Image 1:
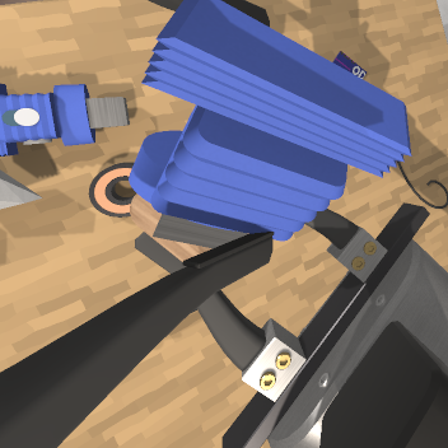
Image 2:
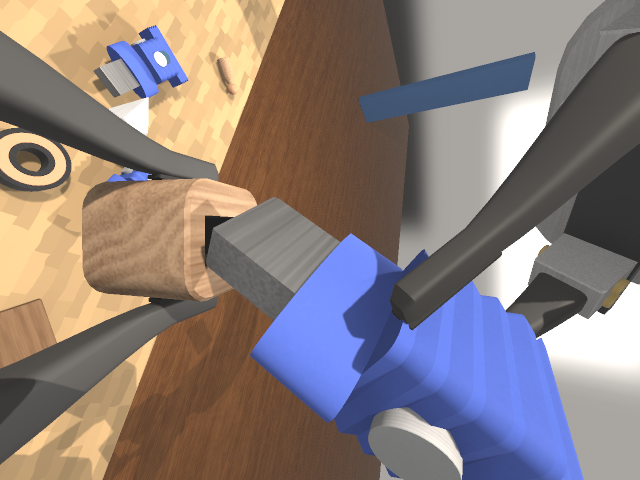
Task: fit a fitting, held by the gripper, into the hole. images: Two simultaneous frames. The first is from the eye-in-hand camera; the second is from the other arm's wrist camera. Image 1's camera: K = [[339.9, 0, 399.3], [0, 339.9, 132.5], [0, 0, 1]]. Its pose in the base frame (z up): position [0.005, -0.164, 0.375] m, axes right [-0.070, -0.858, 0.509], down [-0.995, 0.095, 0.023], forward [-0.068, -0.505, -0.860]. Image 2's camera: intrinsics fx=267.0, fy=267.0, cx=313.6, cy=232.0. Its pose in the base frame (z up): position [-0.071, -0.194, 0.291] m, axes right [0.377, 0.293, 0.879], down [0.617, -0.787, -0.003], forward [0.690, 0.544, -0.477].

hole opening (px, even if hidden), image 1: [198, 211]
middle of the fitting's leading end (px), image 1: [197, 228]
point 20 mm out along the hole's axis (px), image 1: [185, 212]
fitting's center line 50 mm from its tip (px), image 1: [256, 154]
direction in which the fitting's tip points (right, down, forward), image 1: [-0.63, 0.54, 0.55]
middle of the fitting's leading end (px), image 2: [242, 226]
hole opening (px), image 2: [231, 238]
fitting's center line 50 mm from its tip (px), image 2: [406, 351]
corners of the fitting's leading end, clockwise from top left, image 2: [213, 228], [273, 197], [262, 226], [205, 261]
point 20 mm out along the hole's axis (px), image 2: [298, 240]
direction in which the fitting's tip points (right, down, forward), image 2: [-0.80, -0.57, 0.18]
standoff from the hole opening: 5.9 mm
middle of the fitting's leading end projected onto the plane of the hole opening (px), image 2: [221, 226]
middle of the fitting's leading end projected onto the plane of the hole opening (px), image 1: [201, 227]

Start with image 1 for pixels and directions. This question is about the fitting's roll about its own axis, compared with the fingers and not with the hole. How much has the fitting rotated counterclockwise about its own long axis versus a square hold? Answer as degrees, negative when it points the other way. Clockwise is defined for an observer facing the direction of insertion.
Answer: -29

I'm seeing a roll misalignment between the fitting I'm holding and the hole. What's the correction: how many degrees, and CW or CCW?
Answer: 28° CW

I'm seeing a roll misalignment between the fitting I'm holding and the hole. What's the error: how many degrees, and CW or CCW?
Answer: 28° CCW

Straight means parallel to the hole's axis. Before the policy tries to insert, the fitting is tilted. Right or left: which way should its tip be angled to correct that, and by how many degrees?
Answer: Right, 22 degrees

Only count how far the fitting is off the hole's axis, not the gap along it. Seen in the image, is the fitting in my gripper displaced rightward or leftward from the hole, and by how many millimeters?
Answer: Rightward, 1.4 mm

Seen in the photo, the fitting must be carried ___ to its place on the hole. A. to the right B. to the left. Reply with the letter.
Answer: B

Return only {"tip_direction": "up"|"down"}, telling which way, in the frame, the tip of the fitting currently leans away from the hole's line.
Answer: {"tip_direction": "down"}

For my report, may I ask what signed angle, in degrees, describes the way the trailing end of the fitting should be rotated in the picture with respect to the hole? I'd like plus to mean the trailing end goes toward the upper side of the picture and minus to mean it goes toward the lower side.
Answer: -25°

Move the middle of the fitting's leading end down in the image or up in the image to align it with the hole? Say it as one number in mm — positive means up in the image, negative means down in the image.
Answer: 5.7

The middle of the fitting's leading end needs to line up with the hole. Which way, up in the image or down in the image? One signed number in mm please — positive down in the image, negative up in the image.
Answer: -5.7
